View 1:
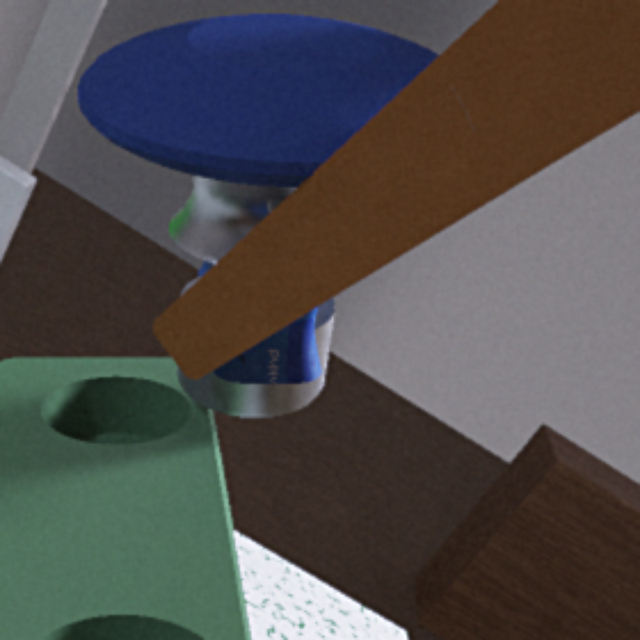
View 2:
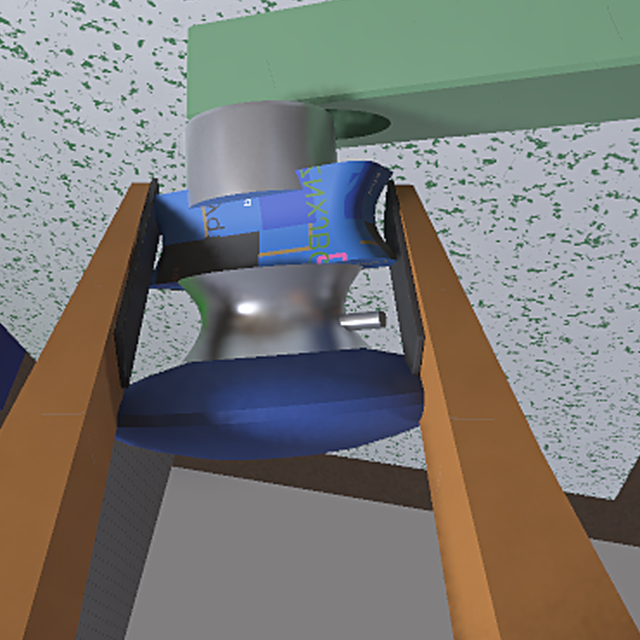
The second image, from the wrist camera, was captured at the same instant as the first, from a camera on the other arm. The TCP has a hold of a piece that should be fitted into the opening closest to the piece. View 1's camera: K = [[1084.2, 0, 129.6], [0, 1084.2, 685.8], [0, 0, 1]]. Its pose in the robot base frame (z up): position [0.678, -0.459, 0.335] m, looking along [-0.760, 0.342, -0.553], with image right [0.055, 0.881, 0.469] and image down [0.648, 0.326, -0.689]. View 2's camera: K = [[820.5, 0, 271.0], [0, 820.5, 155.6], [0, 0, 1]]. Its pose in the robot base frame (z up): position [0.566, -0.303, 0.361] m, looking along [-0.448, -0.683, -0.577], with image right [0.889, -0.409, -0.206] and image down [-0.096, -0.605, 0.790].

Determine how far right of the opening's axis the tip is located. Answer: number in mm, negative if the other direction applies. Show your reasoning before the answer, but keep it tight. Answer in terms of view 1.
Tip at [249, 380], opening at [116, 408]
Gap along the axis ≈ 3.9 mm
Pushed straight in, it lands at [247, 401]
Its miss has a component of 130.8 px right
Scale that way ≈ 5.74 px/mm
Offset = 130.8 / 5.74 = 22.8 mm
Final answer: 22.8
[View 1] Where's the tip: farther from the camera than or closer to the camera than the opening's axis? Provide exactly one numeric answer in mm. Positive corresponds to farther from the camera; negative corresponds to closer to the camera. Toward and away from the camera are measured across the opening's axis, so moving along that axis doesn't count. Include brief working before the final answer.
View 1: tip at [249, 380], opening at [116, 408]
View 2: tip at [258, 122], opening at [322, 126]
Let g be the gap along the axis, d the offset away from view 1's camera, and s the offset to the right in view 1
s ≈ 22.8 mm
In view 1 it looks 4.8 mm out along the axis: 0.9 g + 0.44 d - 0.03 s = 4.8
In view 2 it looks -10.9 mm across the axis (right is positive): -0.96 d - 0.3 s = -10.9
Solving: g = 4.0 mm, d = 4.2 mm
Final answer: 4.2
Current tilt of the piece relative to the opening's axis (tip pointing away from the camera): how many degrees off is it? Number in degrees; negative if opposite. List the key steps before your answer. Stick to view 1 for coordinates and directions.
If it were straight, the piece would be seen about 66° from end-on
It's seen about 61° from end-on
Its tail end leans 66 - 61 = 5° closer to the camera, so its tip points farther from the camera
Final answer: 5
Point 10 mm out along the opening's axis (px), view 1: [116, 353]
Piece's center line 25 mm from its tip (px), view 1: [264, 236]
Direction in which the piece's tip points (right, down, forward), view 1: [-0.01, 0.71, 0.71]
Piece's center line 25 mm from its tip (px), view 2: [269, 270]
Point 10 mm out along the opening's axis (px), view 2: [323, 176]
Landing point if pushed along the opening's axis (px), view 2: [258, 100]
